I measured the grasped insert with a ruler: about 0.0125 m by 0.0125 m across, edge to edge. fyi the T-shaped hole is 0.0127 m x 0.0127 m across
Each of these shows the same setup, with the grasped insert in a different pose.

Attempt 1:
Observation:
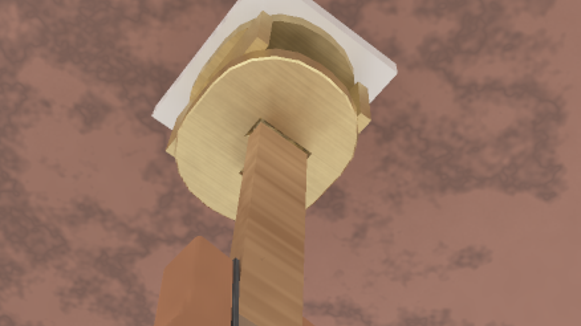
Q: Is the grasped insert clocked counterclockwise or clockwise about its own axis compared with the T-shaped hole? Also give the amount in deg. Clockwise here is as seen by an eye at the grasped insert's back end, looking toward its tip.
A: 0°

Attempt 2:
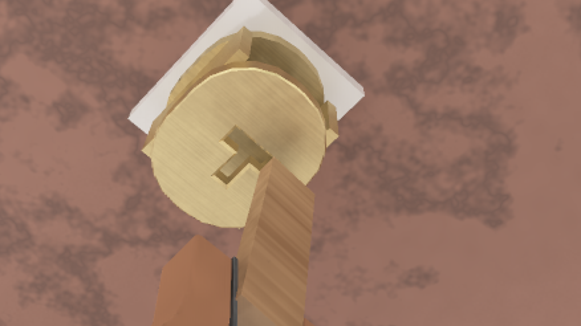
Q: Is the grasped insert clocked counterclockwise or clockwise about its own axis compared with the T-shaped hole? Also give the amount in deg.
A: 0°

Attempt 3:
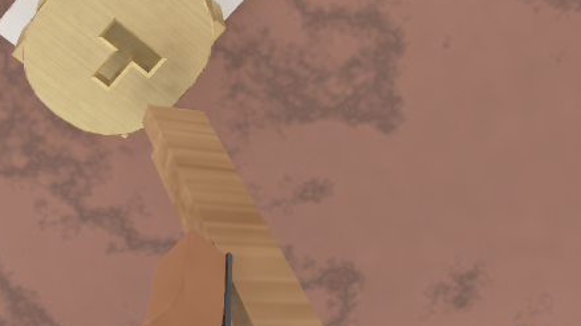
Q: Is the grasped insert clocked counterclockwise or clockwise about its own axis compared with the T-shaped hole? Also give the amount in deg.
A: 24° counterclockwise

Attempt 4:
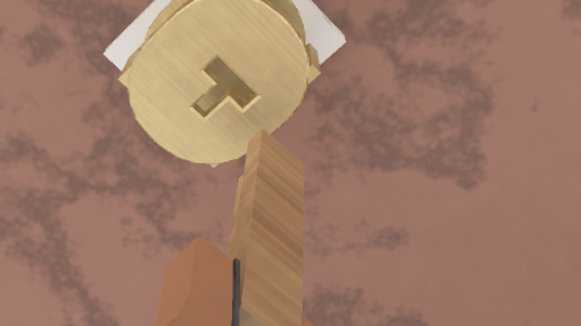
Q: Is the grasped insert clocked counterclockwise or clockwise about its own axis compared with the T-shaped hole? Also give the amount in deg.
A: 3° counterclockwise

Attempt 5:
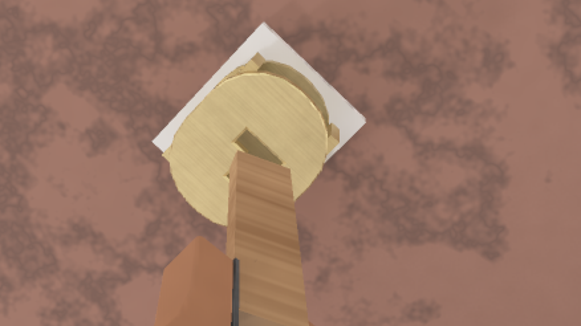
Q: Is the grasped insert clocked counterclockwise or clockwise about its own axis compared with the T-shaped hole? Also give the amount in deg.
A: 21° counterclockwise

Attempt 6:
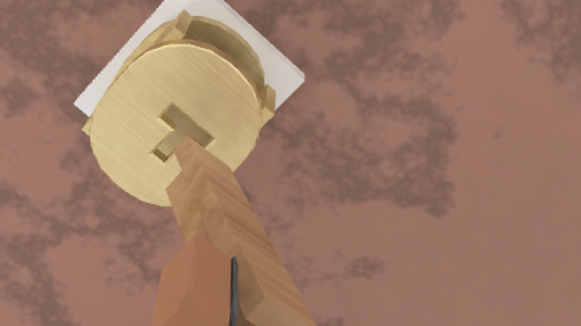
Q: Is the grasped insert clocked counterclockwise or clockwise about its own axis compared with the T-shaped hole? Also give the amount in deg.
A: 0°

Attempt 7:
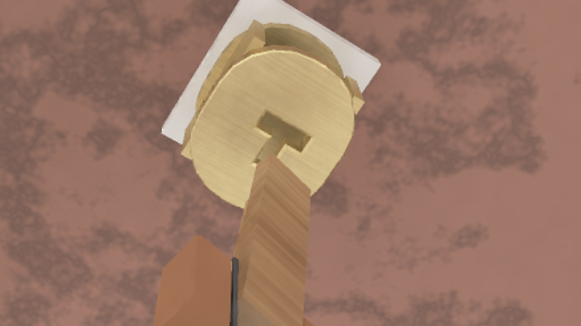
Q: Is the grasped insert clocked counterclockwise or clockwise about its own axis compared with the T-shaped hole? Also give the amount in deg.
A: 13° clockwise

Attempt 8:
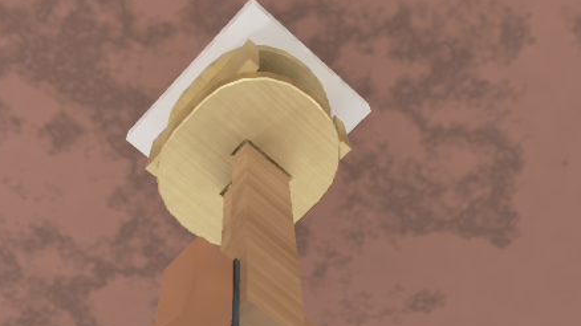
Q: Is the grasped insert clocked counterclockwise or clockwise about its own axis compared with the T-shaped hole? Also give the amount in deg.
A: 0°
